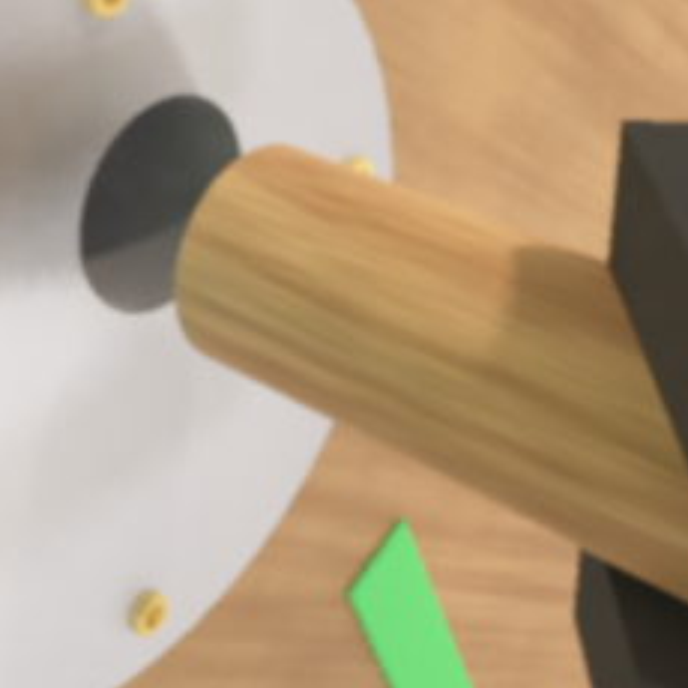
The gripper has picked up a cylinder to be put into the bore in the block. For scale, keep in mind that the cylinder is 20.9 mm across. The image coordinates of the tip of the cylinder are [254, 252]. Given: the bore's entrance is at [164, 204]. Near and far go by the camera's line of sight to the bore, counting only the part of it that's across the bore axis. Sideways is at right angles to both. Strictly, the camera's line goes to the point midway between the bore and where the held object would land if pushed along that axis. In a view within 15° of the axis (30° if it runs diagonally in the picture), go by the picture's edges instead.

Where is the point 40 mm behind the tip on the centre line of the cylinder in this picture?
[642, 421]
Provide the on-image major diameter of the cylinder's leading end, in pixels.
227 px
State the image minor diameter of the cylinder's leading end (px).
134 px
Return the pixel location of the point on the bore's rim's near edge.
[93, 173]
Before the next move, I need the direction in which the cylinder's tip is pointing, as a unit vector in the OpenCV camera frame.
[-0.74, -0.23, 0.64]
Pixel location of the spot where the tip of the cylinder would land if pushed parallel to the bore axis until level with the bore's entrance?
[155, 209]
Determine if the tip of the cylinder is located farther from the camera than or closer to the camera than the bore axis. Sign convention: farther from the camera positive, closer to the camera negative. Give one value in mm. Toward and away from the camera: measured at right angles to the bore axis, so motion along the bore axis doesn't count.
-1.0
